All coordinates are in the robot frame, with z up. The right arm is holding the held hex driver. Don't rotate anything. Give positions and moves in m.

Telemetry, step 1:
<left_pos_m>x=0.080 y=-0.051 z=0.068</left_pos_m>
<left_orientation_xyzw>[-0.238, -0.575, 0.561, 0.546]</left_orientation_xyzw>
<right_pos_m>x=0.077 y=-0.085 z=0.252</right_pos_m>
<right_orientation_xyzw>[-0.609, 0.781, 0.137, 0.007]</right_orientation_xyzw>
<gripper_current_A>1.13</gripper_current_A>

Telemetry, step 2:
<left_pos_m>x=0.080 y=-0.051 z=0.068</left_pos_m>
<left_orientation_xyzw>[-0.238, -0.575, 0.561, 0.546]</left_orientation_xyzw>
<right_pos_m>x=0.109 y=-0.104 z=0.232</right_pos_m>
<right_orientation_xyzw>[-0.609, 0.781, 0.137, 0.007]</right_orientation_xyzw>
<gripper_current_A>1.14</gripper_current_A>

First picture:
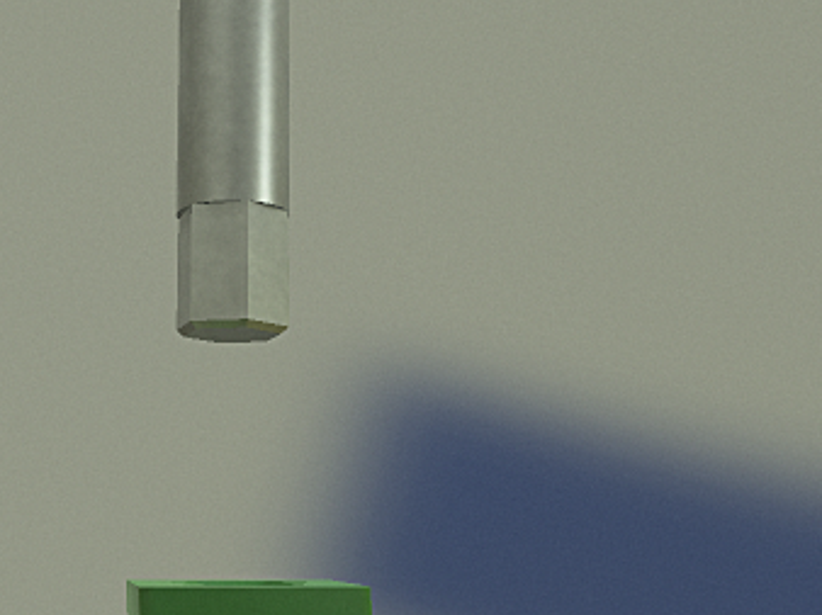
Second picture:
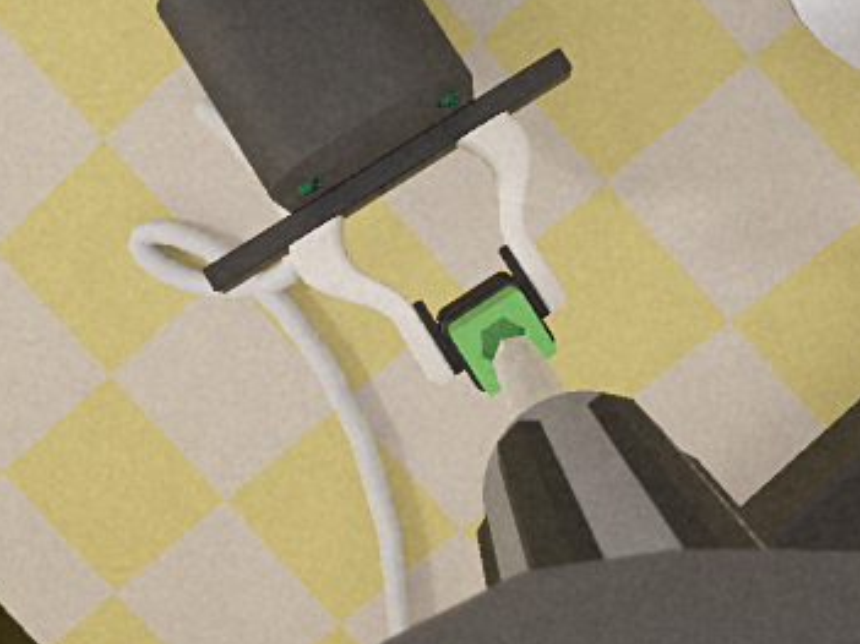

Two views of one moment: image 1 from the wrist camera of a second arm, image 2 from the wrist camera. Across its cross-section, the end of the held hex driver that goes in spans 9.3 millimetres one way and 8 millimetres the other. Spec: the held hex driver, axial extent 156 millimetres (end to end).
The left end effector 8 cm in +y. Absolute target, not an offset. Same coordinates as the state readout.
x=0.080 y=0.029 z=0.068
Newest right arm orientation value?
[-0.609, 0.781, 0.137, 0.007]
